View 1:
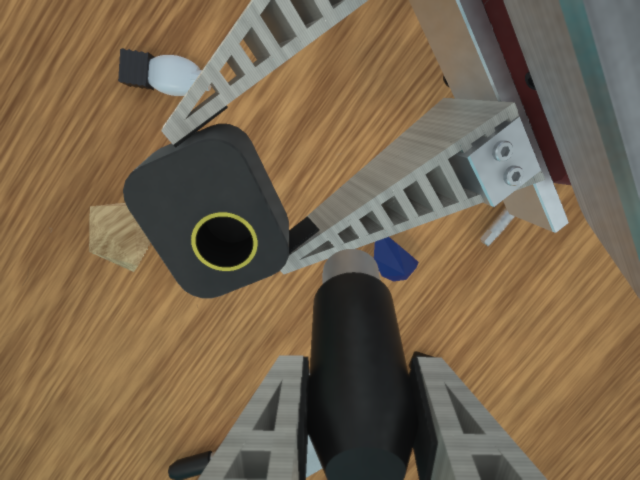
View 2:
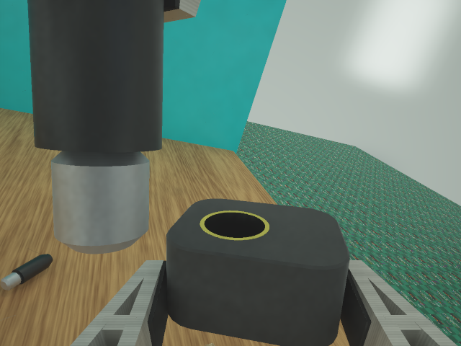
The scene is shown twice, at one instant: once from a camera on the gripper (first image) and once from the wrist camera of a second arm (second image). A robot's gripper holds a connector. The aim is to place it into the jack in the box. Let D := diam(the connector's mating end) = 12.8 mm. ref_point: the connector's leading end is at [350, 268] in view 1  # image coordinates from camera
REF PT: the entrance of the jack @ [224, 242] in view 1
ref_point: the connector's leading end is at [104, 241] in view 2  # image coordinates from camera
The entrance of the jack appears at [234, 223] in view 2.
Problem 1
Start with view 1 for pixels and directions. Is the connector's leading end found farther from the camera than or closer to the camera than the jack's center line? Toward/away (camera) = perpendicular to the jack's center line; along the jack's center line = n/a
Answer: farther
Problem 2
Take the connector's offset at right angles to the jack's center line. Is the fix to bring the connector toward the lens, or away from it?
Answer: Toward the lens, 4 mm.
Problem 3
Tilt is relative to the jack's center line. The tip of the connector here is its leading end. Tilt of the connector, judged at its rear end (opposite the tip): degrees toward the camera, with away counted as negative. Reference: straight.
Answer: -3°
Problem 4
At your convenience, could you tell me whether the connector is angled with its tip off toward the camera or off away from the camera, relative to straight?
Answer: Toward
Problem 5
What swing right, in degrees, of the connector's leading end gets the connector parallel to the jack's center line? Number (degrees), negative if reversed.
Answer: -5
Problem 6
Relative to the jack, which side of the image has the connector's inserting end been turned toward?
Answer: Right
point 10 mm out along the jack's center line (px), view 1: [218, 262]
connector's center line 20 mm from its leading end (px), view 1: [354, 324]
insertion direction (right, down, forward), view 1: [-0.07, -0.43, 0.90]
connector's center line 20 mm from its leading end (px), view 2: [102, 103]
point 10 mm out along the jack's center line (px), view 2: [237, 180]
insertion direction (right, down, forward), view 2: [-0.05, 0.96, 0.26]
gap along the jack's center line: 6 mm
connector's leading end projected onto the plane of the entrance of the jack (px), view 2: [106, 278]
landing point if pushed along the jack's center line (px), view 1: [346, 255]
